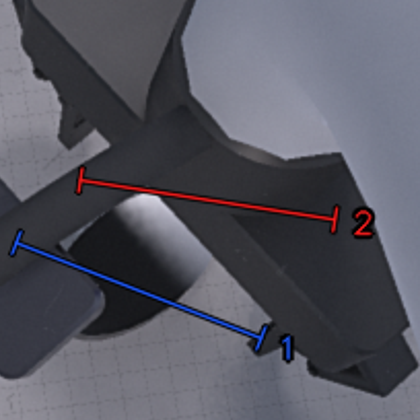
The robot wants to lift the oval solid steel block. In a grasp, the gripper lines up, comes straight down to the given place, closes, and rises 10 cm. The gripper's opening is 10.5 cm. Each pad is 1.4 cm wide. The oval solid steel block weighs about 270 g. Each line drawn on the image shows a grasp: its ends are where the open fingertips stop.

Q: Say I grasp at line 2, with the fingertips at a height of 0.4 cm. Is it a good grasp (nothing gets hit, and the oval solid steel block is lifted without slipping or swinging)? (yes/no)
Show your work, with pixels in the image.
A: Open fingertips: [80, 180] and [334, 219]
Way in: clear.
The fingers overlap it by 0.9 cm from their tips.
They only catch its edge, so the first finger pushes it aside.
Answer: no
